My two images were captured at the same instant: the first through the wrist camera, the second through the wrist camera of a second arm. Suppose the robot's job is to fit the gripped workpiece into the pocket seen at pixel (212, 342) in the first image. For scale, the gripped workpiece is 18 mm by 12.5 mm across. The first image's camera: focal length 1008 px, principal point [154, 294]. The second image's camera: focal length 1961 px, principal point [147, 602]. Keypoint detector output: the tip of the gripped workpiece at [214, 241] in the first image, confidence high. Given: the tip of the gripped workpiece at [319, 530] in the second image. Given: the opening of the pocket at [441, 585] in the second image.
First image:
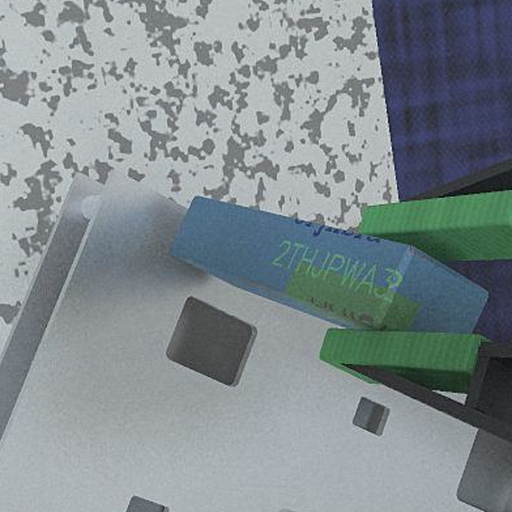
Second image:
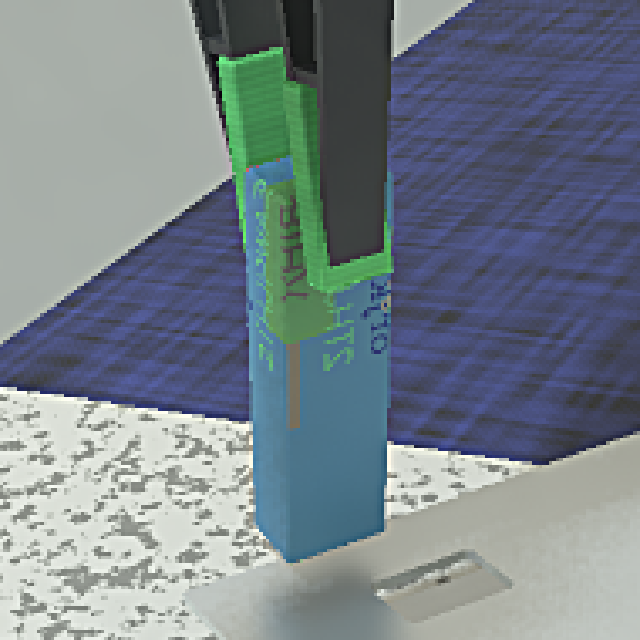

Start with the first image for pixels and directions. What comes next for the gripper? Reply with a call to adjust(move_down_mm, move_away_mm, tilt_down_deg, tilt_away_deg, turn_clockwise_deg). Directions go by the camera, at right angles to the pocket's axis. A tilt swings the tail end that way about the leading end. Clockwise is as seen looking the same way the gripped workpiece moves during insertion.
adjust(20.3, 6.4, -7, 2, 0)
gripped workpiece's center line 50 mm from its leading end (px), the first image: [373, 290]
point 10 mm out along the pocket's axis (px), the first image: [239, 348]
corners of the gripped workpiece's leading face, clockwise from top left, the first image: [194, 198], [257, 233], [234, 282], [170, 249]
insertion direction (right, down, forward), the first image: [-0.48, -0.07, 0.87]
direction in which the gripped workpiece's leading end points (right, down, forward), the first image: [-0.44, -0.20, 0.88]
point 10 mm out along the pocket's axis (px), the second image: [438, 531]
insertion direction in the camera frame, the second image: [0.12, 0.84, 0.53]
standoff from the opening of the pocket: 6 mm
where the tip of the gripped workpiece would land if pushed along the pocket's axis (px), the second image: [322, 560]
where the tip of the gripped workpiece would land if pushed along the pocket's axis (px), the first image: [199, 240]

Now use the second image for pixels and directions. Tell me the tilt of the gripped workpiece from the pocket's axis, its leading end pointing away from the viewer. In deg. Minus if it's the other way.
6

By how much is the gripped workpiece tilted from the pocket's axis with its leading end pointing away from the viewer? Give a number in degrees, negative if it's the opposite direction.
6
